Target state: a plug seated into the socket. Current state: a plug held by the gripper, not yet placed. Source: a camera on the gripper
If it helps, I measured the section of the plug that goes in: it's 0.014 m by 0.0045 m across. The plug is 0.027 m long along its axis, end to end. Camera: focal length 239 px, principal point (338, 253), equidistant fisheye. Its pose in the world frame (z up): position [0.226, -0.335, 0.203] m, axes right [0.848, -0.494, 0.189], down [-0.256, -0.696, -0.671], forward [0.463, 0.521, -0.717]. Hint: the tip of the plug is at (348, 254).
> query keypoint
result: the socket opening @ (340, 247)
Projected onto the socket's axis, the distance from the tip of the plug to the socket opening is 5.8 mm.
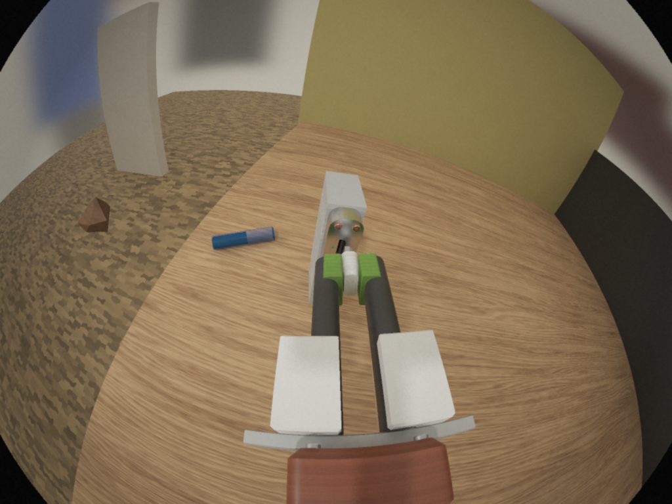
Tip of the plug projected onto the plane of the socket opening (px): (347, 248)
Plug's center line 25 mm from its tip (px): (350, 282)
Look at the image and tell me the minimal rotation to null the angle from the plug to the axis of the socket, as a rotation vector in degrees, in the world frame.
[7, -3, 4]
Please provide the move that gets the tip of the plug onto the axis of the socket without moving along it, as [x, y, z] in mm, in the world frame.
[-3.8, 1.9, 0.0]
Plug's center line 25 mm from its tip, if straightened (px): (352, 286)
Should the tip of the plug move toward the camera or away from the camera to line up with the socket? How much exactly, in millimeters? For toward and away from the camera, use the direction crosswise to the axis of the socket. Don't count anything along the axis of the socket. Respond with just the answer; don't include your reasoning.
Toward, 1.2 mm
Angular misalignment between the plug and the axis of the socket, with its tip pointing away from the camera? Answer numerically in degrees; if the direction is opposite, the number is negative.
9
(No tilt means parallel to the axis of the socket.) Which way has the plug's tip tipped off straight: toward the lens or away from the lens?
Away from the lens, by 9°.
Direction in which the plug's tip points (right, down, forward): [-0.03, -0.63, 0.78]
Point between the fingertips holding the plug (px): (349, 269)
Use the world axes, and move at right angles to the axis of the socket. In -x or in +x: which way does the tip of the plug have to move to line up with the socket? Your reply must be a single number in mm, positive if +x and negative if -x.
-3.8
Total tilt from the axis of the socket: 9°
